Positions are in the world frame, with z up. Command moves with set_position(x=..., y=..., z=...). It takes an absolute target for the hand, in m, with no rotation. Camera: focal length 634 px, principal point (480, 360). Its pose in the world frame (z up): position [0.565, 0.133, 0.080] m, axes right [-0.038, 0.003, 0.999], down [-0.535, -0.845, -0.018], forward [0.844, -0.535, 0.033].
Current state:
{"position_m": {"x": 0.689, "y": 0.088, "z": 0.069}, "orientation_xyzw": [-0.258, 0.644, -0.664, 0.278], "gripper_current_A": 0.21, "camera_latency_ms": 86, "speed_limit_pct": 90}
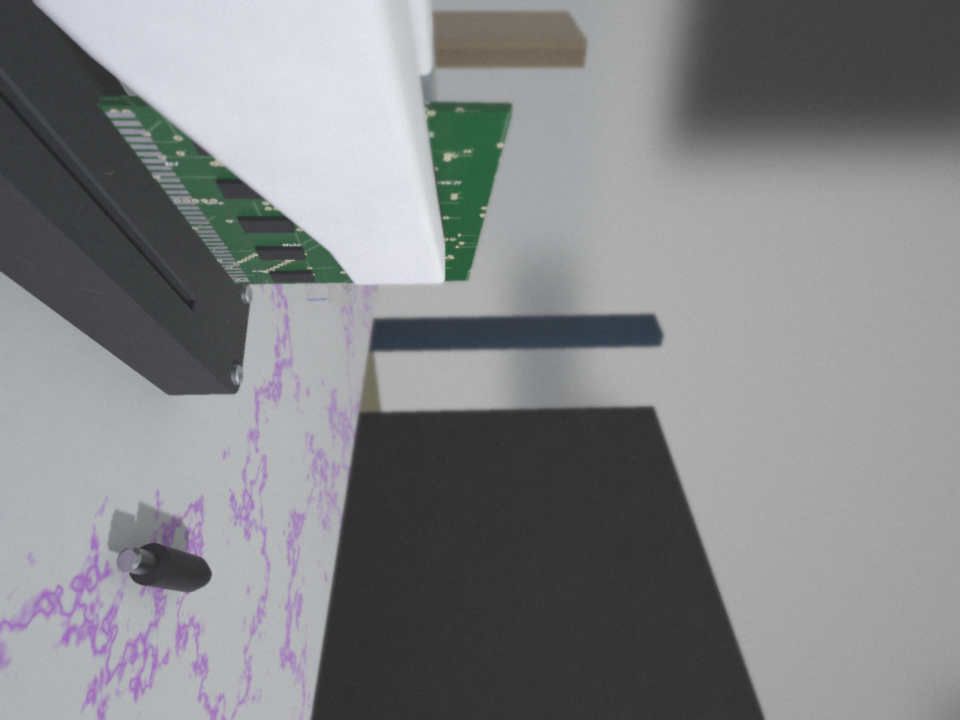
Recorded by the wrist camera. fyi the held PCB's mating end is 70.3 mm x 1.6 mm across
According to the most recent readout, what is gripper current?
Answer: 0.21 A

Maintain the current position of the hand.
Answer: set_position(x=0.689, y=0.088, z=0.069)

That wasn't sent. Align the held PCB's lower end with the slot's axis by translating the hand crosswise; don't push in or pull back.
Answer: set_position(x=0.688, y=0.088, z=0.069)
